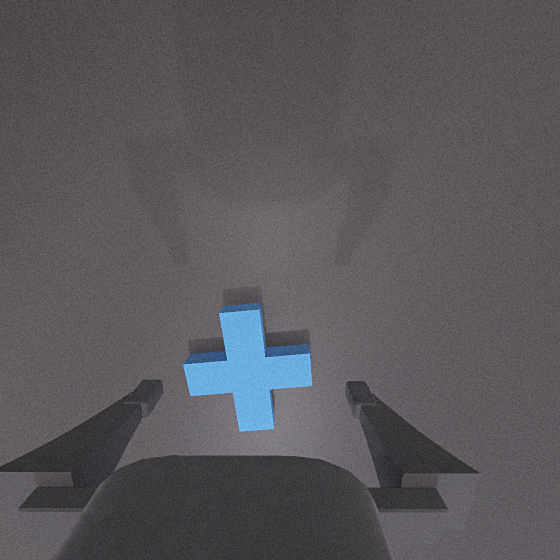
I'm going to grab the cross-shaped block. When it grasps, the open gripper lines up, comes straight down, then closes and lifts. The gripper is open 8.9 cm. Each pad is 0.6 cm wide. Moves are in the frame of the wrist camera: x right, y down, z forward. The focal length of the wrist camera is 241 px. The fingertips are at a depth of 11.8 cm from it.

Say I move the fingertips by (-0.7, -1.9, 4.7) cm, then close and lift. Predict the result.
It's held firmly, and lifts cleanly.
